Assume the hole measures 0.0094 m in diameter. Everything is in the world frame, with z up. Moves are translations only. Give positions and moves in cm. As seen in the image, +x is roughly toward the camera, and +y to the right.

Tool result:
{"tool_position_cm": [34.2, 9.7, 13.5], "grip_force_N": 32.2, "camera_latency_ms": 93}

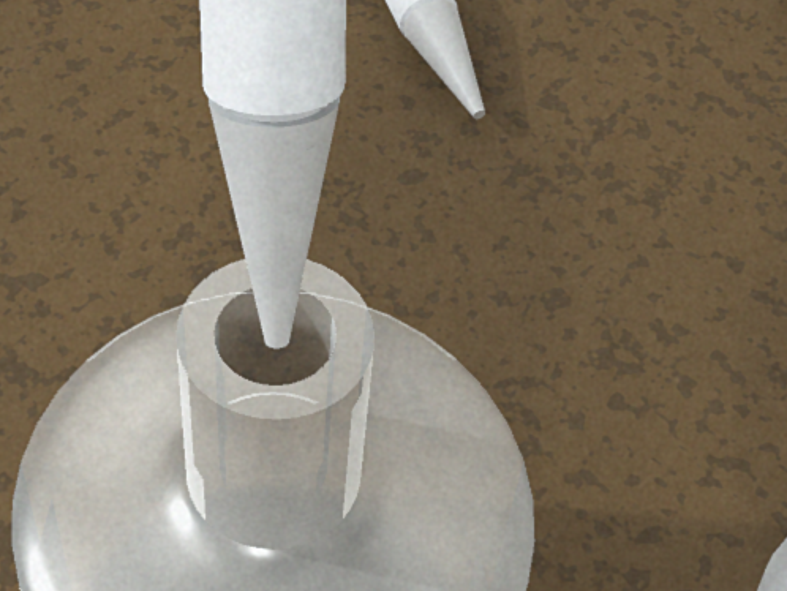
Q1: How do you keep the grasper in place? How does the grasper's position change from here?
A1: [0.0, 0.0, 0.0]
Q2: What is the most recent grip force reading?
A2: 32.2 N
